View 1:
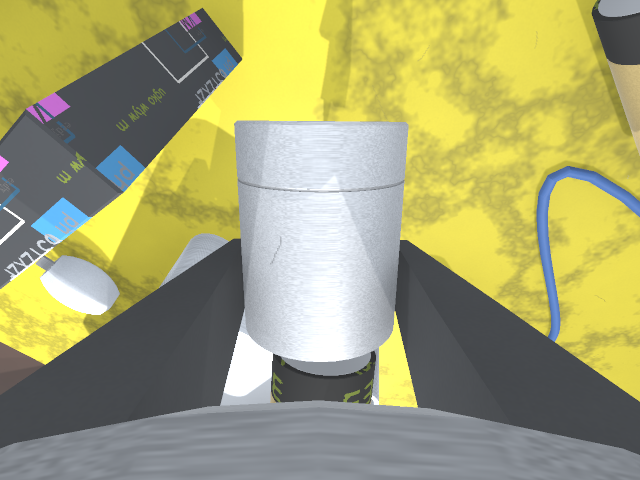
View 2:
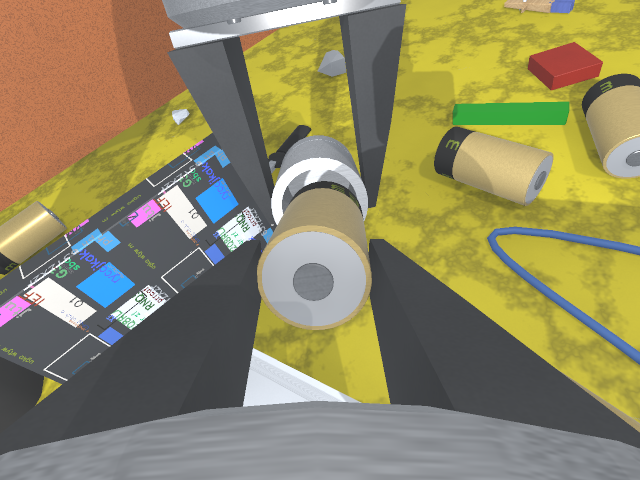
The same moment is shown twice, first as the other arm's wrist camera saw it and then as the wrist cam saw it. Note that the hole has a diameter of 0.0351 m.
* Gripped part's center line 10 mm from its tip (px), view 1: (322, 377)

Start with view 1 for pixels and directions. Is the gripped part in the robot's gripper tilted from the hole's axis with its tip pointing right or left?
Right
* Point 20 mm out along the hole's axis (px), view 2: (320, 222)
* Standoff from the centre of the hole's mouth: 12 mm

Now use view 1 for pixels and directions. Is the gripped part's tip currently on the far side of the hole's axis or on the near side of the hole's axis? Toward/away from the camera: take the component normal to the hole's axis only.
Far side

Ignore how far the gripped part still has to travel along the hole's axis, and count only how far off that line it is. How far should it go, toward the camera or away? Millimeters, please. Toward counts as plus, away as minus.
+2 mm
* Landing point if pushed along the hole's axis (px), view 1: (324, 315)
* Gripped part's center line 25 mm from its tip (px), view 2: (321, 238)
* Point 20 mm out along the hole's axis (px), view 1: (319, 373)

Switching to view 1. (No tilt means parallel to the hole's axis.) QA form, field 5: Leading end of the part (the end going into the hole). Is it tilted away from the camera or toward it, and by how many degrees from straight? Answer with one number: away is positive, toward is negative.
6°

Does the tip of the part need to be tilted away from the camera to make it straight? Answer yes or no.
no
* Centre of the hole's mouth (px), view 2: (319, 205)
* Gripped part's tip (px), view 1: (324, 349)
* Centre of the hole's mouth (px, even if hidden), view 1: (319, 317)
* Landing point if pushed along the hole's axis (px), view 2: (323, 208)
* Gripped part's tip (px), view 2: (324, 218)

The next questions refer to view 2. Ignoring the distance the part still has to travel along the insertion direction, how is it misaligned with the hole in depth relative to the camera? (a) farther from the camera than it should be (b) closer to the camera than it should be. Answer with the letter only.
a

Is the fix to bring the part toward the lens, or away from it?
Toward the lens, 1 mm.

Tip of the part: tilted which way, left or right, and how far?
4° to the right

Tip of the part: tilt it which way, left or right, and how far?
4° to the left
